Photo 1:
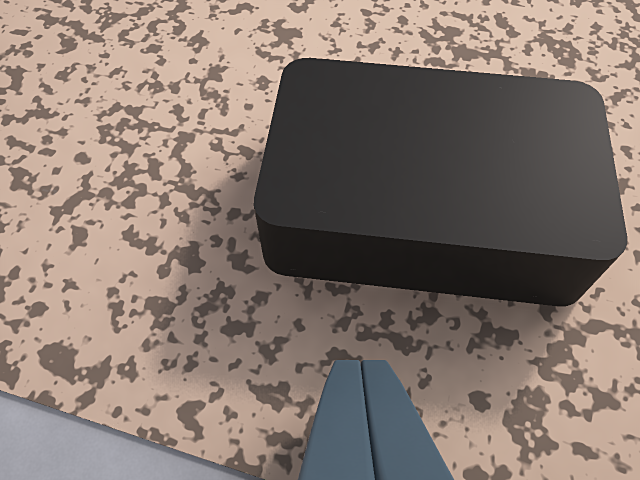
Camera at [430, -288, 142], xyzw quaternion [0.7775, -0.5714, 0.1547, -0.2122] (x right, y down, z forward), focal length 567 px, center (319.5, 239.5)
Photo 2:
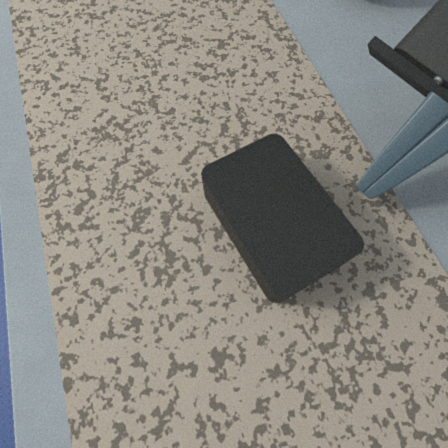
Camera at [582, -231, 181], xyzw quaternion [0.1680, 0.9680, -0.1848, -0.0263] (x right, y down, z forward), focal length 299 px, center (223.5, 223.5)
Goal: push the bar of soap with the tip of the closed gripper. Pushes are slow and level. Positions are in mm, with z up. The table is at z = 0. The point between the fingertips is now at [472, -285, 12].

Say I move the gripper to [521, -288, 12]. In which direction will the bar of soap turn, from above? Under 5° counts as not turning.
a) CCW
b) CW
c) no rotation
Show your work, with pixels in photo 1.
The push goes from [360, 368] to [418, 205].
In photo 1, it goes mostly up.
The center of mass is at [430, 177].
The push's line passes through the center of mass.
Pushing up, through the center of mass, slides it with almost no turn.
Answer: c
